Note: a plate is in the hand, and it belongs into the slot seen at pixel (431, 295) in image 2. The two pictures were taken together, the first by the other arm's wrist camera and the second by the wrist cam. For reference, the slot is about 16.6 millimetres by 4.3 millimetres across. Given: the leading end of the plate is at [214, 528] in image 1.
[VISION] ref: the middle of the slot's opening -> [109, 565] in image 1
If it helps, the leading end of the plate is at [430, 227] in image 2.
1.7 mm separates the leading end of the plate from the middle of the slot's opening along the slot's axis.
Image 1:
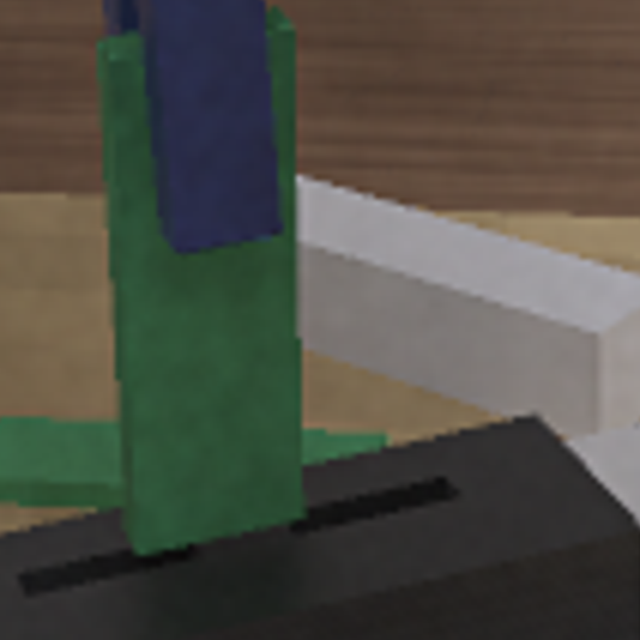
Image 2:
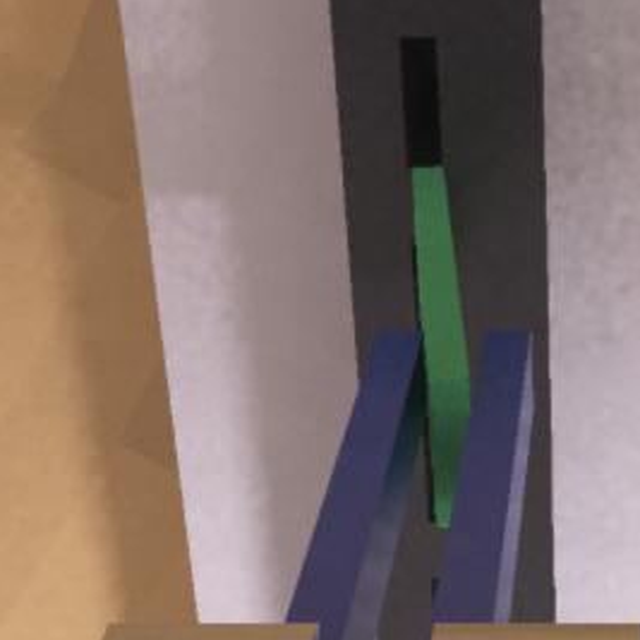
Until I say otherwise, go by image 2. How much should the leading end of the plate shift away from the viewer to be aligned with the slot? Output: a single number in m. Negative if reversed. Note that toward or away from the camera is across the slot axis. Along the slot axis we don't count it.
0.0100

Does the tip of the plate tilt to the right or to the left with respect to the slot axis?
Left

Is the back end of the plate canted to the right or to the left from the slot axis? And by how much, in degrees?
Right, 5.9°

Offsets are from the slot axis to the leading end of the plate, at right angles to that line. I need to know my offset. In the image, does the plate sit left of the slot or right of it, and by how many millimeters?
Left of it, 1.3 mm

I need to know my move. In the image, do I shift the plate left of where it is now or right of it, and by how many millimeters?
Right of it, 1.3 mm

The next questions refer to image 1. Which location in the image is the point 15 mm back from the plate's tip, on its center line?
[209, 390]

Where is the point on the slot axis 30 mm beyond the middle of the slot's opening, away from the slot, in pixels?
[79, 266]

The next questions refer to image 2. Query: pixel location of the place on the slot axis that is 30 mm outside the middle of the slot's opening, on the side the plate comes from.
[413, 425]

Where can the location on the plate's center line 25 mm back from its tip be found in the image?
[440, 324]

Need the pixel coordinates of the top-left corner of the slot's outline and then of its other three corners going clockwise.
[410, 235], [445, 234], [451, 353], [417, 354]

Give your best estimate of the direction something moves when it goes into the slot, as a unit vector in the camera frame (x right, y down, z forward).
[-0.06, -0.37, 0.93]

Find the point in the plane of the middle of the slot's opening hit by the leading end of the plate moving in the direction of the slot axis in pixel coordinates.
[431, 221]

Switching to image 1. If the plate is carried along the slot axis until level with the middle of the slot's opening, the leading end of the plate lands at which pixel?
[216, 544]
